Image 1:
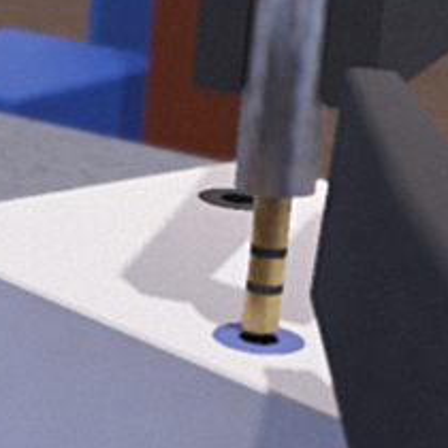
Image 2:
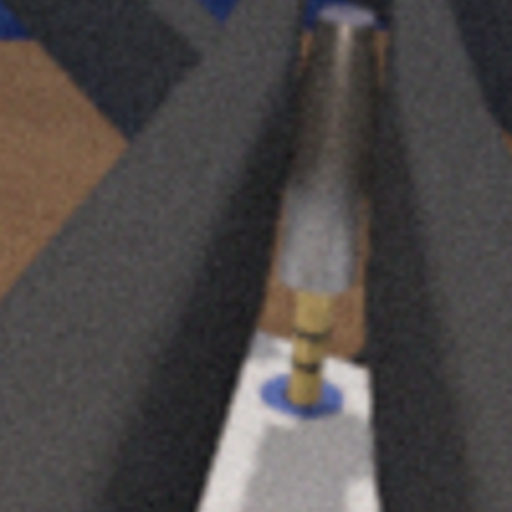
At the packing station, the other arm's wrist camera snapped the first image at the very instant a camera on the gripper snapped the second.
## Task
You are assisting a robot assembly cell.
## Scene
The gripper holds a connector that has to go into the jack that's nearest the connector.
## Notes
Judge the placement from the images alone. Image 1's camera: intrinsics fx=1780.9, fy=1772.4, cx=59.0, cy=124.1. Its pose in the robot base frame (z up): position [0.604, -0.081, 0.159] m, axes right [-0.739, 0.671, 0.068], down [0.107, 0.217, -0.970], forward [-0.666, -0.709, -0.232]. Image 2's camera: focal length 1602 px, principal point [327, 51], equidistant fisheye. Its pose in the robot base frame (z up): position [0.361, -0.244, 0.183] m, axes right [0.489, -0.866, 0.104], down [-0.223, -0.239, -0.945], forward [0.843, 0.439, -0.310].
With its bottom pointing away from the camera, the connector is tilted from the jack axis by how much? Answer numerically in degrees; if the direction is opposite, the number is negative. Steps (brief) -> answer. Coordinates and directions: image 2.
Bottom at [303, 400]
30 mm back along its center line: [335, 118]
If it were straight, that would be at [336, 115]
The difference has a component of 2.6 px towards the camera
At about 3.85 px/mm, that's 2.6 / 3.85 = 0.7 mm
Its upper end leans asin(0.7 / 30) = 1° that way, so its bottom points away from the camera
Answer: +1

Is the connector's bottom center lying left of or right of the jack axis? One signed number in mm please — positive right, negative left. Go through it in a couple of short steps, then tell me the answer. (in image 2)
Bottom at [303, 400], jack at [301, 395]
Gap along the axis ≈ 0.2 mm
Pushed straight in, it lands at [303, 401]
Its miss has a component of 2.4 px right
Scale that way ≈ 10.16 px/mm
Offset = 2.4 / 10.16 = 0.2 mm
Answer: +0.2
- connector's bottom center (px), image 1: [259, 332]
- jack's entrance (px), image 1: [258, 338]
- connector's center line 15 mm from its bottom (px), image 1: [276, 177]
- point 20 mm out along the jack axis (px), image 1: [279, 130]
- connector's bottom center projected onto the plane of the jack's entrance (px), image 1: [259, 334]

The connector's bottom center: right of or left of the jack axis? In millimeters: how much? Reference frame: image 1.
0.0 mm
